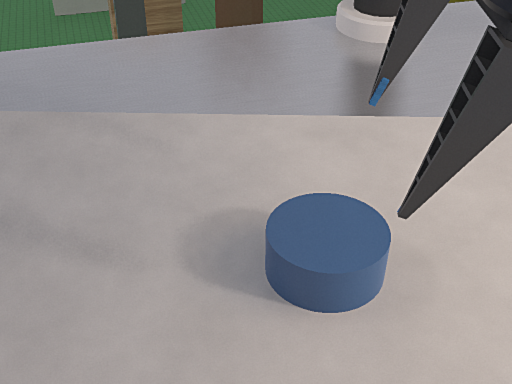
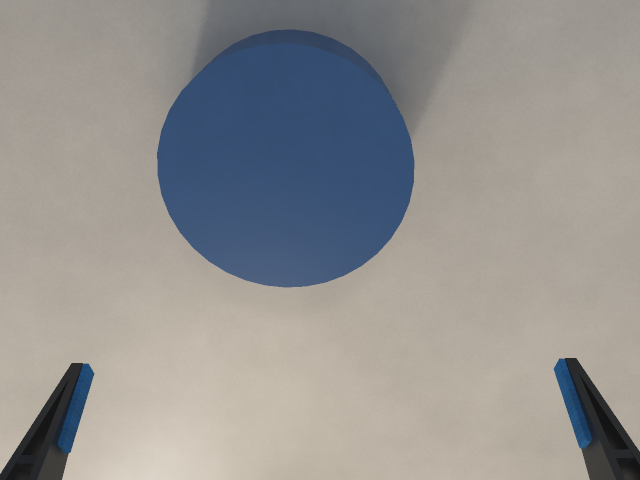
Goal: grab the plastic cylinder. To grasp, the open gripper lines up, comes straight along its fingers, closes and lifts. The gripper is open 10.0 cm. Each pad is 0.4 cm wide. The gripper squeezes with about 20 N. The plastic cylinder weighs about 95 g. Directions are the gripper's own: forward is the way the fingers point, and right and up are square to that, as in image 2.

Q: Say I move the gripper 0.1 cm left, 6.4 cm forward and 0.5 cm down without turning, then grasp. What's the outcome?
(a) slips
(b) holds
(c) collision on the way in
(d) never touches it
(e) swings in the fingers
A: b

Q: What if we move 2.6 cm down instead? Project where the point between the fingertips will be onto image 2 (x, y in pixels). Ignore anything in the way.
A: (324, 419)

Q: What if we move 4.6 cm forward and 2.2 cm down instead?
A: (322, 268)
